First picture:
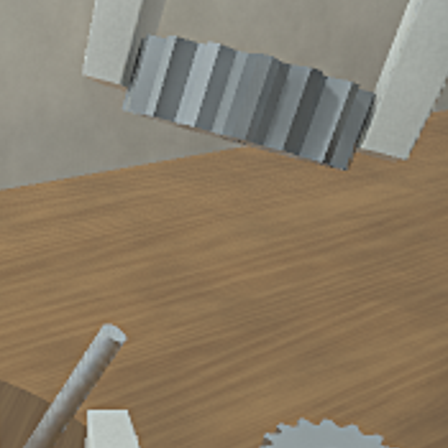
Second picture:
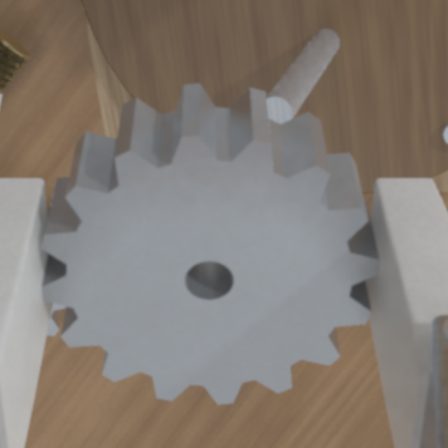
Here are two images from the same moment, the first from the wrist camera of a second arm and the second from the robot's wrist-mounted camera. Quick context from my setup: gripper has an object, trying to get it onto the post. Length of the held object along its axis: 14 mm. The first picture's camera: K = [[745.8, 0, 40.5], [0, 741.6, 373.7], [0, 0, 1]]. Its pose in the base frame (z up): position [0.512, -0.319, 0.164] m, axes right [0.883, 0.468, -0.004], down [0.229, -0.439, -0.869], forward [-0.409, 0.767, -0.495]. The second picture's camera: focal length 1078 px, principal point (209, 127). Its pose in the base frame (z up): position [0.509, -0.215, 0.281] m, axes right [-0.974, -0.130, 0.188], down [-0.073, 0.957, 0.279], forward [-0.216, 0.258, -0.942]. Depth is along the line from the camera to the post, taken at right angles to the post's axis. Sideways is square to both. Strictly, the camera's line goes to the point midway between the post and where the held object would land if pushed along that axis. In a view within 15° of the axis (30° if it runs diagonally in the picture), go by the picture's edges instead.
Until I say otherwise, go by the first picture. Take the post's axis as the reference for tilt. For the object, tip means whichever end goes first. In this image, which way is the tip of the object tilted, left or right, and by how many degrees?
Right, 15.9 degrees

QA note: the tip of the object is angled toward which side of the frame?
Right

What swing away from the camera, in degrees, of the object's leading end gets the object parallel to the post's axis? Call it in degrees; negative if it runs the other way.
11.0

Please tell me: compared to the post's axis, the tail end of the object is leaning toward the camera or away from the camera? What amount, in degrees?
away, 11.0 degrees

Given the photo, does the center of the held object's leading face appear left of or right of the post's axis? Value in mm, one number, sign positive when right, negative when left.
-2
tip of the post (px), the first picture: (114, 332)
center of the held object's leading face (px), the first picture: (232, 140)
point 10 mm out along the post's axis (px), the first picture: (135, 302)
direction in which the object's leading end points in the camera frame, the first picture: [-0.25, 0.91, 0.33]
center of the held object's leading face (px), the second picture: (209, 221)
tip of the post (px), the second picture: (275, 112)
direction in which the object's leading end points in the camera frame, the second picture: [0.00, -0.51, 0.86]
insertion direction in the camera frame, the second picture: [0.28, -0.33, 0.90]
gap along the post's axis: 53 mm
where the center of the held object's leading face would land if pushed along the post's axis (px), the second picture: (284, 111)
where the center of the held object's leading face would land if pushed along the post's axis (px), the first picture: (107, 329)
